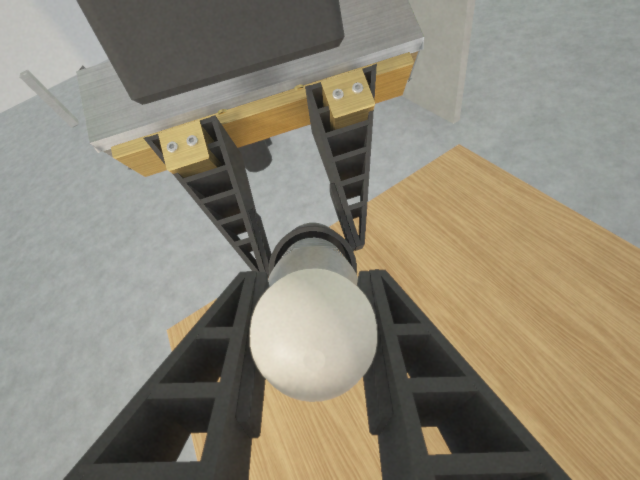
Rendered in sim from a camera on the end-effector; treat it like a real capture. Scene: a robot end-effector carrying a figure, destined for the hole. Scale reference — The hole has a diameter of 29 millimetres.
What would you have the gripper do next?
It's lined up and straight, so slide it straight in.
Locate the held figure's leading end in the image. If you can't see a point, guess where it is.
[313, 270]
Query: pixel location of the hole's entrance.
[313, 270]
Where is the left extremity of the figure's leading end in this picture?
[281, 270]
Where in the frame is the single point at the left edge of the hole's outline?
[273, 270]
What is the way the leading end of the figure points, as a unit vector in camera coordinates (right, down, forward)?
[-0.02, -0.08, 1.00]
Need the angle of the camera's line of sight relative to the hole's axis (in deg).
10°
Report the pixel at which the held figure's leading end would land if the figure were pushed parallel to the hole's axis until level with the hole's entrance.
[313, 270]
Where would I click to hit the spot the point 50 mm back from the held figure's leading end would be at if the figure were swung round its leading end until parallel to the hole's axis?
[313, 313]
